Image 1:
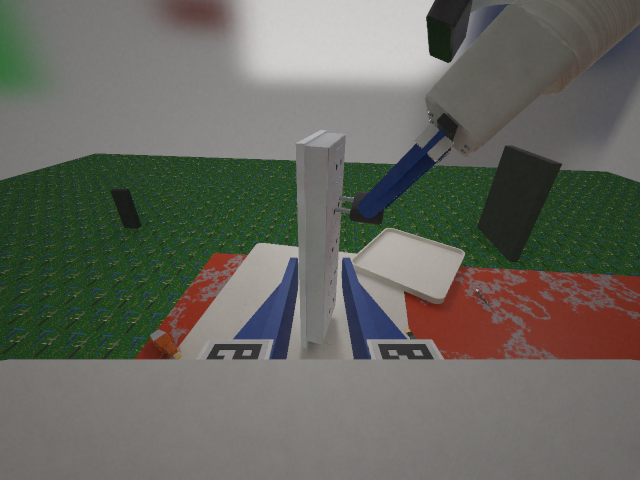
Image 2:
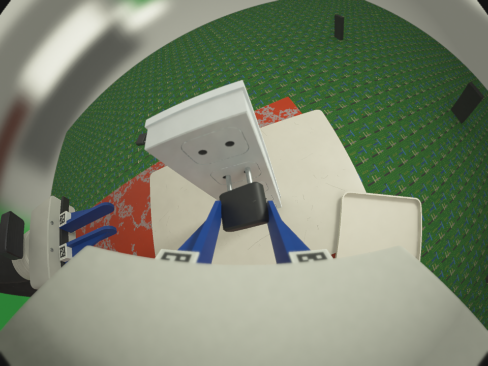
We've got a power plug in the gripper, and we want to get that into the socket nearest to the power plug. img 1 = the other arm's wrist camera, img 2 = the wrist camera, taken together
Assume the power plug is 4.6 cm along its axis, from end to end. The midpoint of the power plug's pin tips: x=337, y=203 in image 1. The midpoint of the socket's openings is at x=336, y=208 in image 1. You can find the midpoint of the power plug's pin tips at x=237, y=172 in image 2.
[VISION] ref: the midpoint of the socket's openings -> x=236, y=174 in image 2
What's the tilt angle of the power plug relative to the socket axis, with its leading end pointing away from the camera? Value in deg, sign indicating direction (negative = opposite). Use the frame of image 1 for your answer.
0
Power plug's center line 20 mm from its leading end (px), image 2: x=241, y=194

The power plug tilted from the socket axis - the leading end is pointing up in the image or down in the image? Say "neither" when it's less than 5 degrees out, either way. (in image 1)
neither

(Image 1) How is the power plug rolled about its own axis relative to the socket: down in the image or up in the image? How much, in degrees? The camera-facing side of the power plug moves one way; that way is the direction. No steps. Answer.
15 degrees down
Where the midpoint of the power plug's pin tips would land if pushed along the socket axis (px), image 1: x=337, y=203
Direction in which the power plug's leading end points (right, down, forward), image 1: [-0.96, -0.15, 0.23]
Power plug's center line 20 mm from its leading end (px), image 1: x=357, y=206
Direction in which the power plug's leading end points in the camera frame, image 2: [-0.15, -0.91, 0.39]
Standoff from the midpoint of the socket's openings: 0.2 mm

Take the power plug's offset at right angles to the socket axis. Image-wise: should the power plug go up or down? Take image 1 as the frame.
Down

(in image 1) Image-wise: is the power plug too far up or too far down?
Too far up
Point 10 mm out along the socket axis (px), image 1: x=346, y=209
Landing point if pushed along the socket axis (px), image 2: x=237, y=171

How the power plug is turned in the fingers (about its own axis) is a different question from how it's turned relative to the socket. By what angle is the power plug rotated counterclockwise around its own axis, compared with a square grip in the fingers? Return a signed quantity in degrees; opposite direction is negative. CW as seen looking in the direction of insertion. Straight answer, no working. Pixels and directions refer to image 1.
30

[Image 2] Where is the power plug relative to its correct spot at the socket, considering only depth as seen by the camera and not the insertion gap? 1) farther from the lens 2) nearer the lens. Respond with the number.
2

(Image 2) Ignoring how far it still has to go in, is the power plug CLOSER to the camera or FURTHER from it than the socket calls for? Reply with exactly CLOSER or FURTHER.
CLOSER
